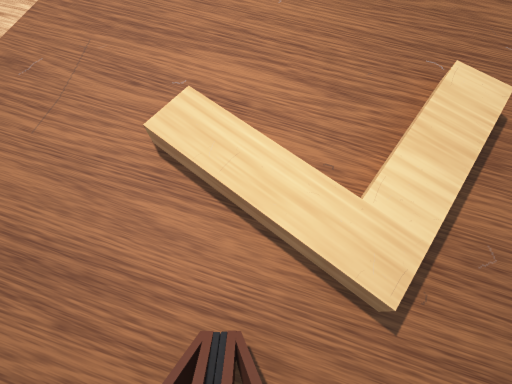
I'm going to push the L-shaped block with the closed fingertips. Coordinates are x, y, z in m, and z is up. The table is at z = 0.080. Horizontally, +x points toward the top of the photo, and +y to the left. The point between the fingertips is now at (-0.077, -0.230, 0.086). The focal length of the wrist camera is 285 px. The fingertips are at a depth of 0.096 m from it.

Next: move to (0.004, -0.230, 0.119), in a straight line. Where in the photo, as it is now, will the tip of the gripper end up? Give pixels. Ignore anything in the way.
(222, 82)

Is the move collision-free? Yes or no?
Yes

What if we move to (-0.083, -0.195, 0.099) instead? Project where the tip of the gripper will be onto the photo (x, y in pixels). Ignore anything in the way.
(91, 367)

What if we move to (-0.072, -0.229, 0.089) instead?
(215, 324)
